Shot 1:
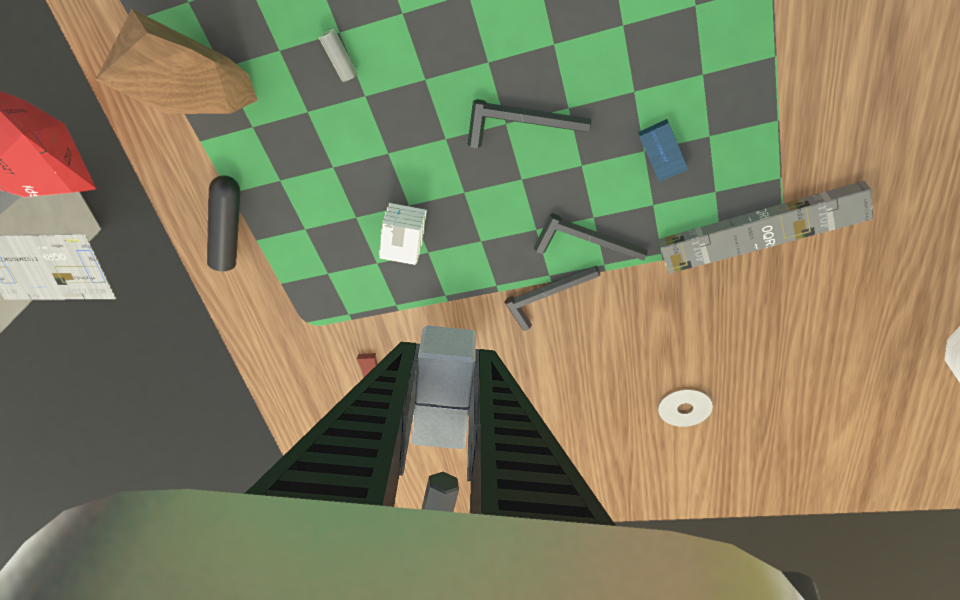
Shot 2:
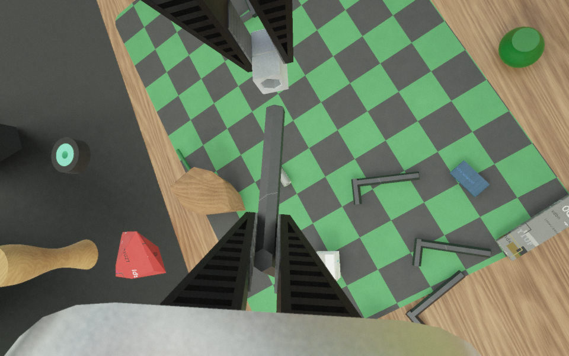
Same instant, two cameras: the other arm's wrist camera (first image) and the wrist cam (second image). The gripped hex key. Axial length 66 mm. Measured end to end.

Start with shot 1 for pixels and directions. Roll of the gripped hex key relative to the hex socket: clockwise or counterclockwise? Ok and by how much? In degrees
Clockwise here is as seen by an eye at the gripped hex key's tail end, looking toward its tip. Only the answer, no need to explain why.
clockwise, 7°
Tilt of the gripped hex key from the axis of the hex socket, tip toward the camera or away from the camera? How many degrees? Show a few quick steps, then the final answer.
Tip at (444, 481)
10 mm back along its center line: (436, 512)
If it were straight, that would be at (441, 512)
The difference has a component of 1.3 px toward the camera
At about 2.95 px/mm, that's 1.3 / 2.95 = 0.4 mm
Its tail end leans asin(0.4 / 10) = 2° that way, so its tip points away from the camera
=> away, 2°
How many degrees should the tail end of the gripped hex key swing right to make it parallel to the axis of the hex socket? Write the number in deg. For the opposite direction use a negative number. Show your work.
Tip at (444, 481)
10 mm back along its center line: (436, 512)
If it were straight, that would be at (441, 512)
The difference has a component of 4.4 px left
At about 4.06 px/mm, that's 4.4 / 4.06 = 1.1 mm
Its tail end leans asin(1.1 / 10) = 6° that way, so its tip points right
=> 6
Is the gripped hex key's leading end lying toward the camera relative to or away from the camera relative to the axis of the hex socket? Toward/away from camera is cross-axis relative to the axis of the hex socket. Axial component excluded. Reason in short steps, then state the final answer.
Shot 1: tip at (444, 481), hex socket at (439, 428)
Shot 2: tip at (275, 108), hex socket at (271, 84)
Let g be the gap along the axis, d the offset away from shot 1's camera, and s the offset to the right in shot 1
s ≈ 2.3 mm
In shot 1 it looks 12.2 mm out along the axis: 0.79 g - 0.61 d + 0.01 s = 12.2
In shot 2 it looks 9.8 mm out along the axis: 0.87 g + 0.48 d - 0.15 s = 9.8
Solving: g = 13.2 mm, d = -2.8 mm
=> toward
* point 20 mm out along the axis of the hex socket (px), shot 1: (433, 493)
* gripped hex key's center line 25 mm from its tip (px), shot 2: (271, 165)
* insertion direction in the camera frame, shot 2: [-0.06, -0.95, 0.30]
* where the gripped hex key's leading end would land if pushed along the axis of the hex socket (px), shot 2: (274, 80)
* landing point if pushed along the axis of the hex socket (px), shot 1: (449, 436)
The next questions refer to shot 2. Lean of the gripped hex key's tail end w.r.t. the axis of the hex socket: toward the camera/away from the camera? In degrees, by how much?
toward, 1°
